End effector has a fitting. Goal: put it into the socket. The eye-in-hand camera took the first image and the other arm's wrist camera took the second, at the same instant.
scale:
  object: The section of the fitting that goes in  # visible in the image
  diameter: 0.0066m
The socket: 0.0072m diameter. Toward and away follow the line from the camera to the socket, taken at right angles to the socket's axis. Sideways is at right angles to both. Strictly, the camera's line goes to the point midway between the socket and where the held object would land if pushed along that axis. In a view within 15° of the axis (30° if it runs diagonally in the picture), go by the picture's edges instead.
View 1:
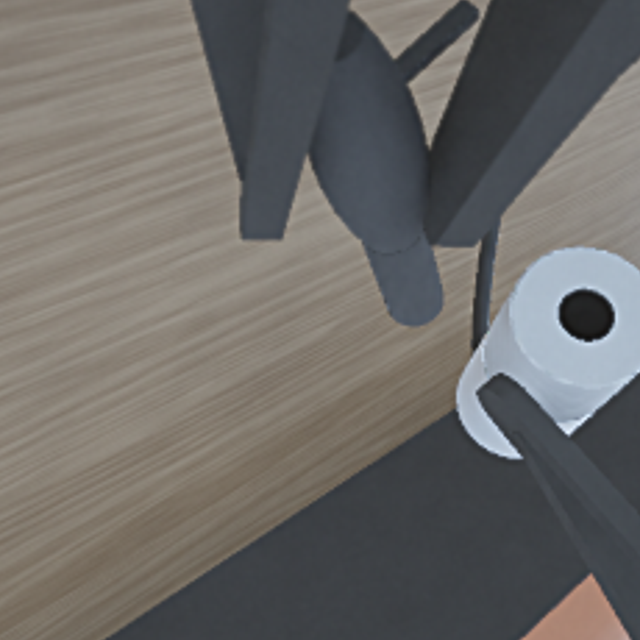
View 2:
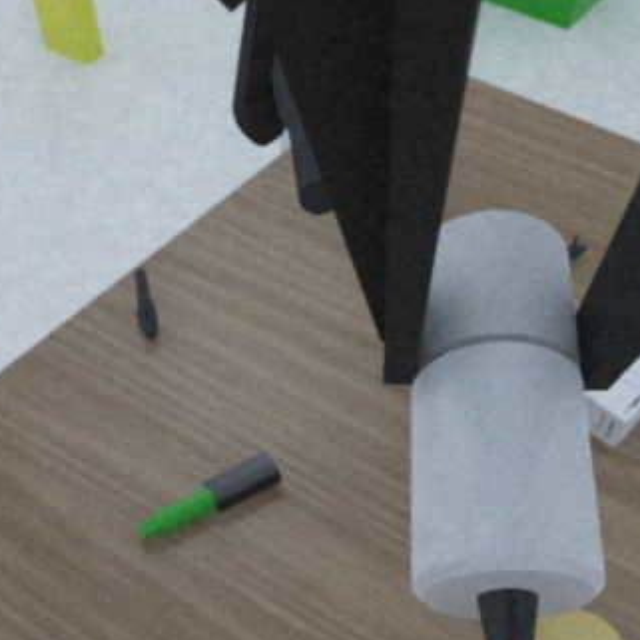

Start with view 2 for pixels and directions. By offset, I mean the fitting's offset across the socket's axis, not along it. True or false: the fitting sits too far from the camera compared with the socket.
True
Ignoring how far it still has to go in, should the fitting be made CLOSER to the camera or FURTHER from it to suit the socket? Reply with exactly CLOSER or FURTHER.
CLOSER
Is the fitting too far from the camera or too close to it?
Too far from the camera, by 11.2 mm.
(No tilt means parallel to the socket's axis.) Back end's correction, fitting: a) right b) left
a
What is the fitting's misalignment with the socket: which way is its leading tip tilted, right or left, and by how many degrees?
Right, 9.7 degrees
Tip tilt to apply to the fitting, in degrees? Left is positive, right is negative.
+9.7°
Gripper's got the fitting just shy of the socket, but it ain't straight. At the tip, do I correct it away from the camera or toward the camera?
Away
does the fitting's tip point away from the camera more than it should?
no
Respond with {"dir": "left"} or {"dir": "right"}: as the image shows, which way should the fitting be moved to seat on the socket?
{"dir": "right"}
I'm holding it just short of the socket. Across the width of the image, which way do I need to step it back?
To the right.
